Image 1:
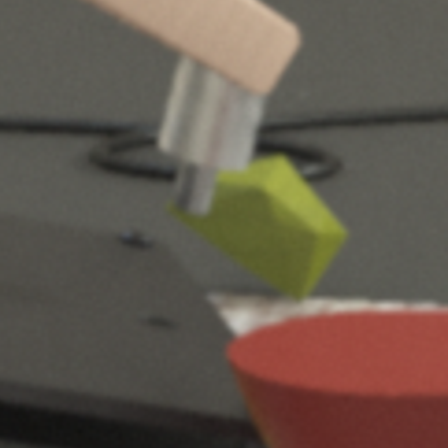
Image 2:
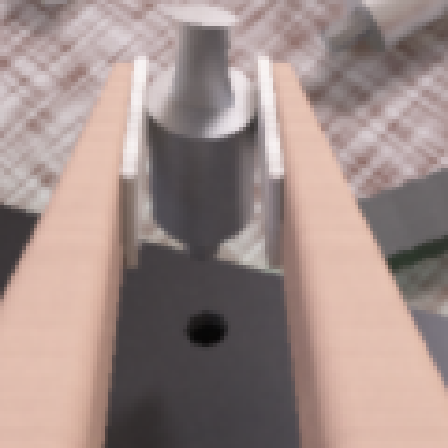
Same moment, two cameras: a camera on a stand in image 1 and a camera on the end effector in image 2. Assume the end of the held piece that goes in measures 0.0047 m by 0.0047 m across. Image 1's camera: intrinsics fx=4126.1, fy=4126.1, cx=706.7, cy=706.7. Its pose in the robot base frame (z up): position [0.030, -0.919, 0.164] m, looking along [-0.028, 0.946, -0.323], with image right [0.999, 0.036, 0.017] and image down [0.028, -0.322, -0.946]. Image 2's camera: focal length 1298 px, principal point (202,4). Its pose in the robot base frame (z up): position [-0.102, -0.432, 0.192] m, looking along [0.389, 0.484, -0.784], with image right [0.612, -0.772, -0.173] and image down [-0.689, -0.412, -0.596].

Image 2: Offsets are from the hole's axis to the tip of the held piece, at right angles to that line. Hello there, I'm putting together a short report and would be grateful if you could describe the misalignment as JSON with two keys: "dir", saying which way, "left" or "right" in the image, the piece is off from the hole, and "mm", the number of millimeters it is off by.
{"dir": "right", "mm": 1.1}

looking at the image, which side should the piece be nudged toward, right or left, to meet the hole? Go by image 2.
left
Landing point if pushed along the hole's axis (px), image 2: (213,324)
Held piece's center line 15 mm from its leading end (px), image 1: (216,104)
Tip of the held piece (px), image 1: (189,208)
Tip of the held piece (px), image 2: (202,246)
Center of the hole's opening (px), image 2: (206,328)
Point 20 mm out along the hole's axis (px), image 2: (191,233)
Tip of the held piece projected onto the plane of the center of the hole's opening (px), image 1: (165,324)
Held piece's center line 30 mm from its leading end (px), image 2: (202,75)
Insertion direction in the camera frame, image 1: [-0.23, 0.94, 0.25]
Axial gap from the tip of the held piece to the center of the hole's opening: 16.4 mm
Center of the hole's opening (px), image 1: (157,321)
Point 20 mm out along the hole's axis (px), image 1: (186,180)

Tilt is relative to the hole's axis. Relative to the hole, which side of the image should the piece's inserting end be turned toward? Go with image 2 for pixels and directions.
Right

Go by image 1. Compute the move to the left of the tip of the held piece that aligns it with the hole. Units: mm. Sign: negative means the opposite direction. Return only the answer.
1.1
